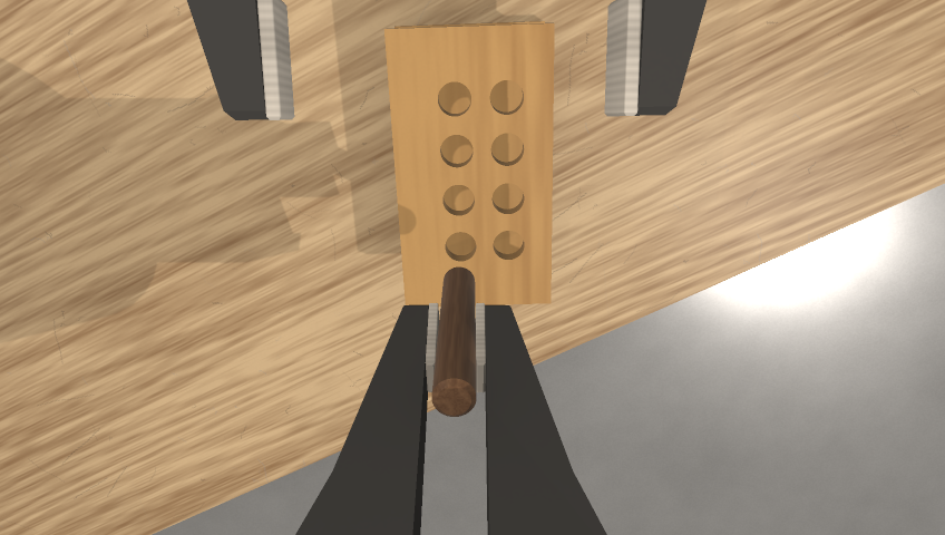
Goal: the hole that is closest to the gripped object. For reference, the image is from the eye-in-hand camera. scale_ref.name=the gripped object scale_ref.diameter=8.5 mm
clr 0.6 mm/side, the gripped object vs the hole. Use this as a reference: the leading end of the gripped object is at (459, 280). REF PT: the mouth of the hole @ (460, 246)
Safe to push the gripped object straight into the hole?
Yes. It's lined up and straight, so slide it straight in.
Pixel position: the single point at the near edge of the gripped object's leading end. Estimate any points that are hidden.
(459, 269)
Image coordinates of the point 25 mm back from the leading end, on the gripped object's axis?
(457, 321)
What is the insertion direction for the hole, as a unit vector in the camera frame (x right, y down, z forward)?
[0.00, -0.37, 0.93]
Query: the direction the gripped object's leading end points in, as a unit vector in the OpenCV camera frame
[0.00, -0.37, 0.93]
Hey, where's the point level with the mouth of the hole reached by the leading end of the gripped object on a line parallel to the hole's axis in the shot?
(460, 246)
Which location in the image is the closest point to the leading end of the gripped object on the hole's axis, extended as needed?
(459, 280)
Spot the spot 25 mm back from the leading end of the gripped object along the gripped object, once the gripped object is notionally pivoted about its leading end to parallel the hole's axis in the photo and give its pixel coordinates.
(457, 321)
